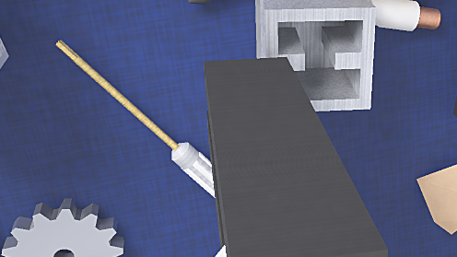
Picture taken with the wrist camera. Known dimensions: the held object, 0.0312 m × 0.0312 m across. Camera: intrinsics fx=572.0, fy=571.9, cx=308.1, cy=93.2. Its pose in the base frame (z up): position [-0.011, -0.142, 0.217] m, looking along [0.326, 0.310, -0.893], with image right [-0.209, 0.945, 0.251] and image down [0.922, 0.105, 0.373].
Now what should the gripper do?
Swing the held object's back end 4.8° left, pivoting on its tip. Move the held object 31.3 mm right and 3.4 mm towards the camera. Then guide it straight in.
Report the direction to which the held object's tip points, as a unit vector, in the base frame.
[-0.02, 0.04, -1.00]
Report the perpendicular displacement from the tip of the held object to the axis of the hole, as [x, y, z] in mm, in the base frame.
[-15.6, 27.1, 4.0]
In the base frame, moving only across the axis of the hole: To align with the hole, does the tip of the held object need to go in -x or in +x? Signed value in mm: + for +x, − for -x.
-15.6
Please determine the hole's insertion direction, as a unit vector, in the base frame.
[-0.03, 0.13, -0.99]
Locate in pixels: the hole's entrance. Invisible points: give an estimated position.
[320, 61]
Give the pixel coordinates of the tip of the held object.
[246, 96]
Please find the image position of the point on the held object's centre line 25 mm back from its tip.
[254, 125]
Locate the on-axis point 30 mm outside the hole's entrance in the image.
[332, 89]
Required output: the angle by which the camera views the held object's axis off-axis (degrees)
24.4
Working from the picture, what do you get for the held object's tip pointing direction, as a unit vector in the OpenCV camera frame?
[-0.21, -0.39, 0.90]
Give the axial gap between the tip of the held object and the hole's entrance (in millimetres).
10.8
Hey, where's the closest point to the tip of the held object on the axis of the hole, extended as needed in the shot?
[324, 70]
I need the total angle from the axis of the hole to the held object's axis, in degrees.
5.2
